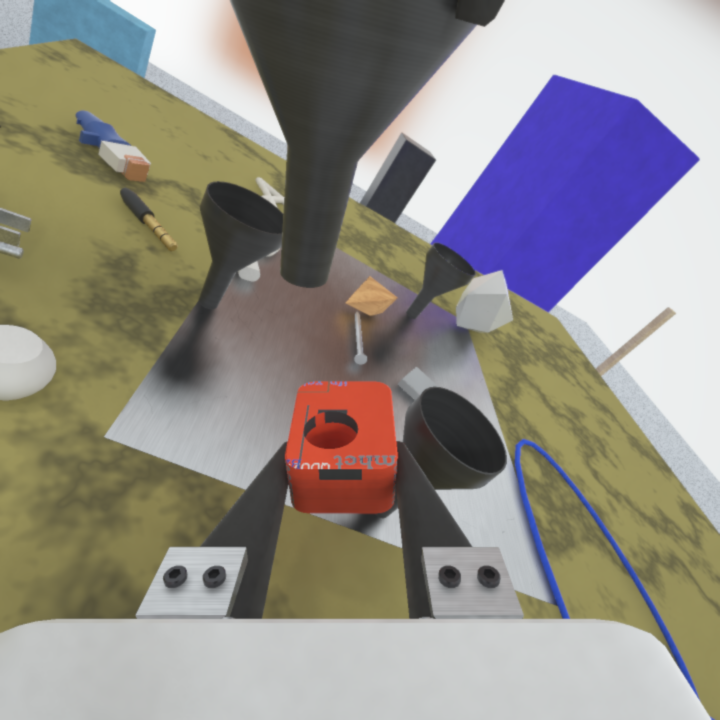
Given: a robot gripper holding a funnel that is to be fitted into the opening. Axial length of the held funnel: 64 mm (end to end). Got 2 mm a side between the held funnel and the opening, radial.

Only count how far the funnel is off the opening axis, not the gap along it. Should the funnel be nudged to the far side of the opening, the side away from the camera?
Yes
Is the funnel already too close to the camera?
Yes
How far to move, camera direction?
10.5 mm away from the camera.
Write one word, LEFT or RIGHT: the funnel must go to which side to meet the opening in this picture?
RIGHT
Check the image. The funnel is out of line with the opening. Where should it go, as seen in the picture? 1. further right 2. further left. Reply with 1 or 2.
1
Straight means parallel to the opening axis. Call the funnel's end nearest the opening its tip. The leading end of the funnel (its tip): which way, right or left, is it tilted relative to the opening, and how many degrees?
Left, 12°
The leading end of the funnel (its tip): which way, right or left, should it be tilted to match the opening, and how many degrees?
Right, 12°
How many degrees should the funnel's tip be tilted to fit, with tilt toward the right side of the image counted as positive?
12°
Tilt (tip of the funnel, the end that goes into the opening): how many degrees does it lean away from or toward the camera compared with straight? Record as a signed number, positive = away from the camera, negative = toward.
8°
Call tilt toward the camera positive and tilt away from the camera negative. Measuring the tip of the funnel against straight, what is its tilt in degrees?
-8°
